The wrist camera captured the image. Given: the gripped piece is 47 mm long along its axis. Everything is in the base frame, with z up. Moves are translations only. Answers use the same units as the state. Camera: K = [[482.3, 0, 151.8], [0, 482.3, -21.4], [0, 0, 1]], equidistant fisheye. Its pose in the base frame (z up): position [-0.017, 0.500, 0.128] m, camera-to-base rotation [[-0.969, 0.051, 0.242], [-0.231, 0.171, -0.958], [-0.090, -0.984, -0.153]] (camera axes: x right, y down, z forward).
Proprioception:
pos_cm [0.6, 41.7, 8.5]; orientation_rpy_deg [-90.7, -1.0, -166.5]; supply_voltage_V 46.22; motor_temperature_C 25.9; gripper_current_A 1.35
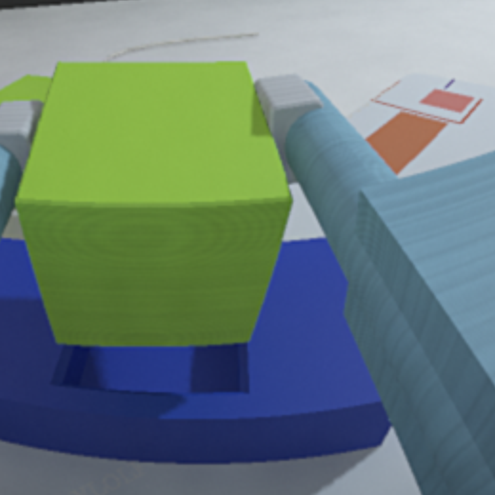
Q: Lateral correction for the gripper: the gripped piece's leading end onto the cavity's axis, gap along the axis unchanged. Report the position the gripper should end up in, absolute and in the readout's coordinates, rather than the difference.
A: [0.6, 41.7, 8.5]

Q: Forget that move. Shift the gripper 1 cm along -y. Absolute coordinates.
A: [0.6, 40.7, 8.5]
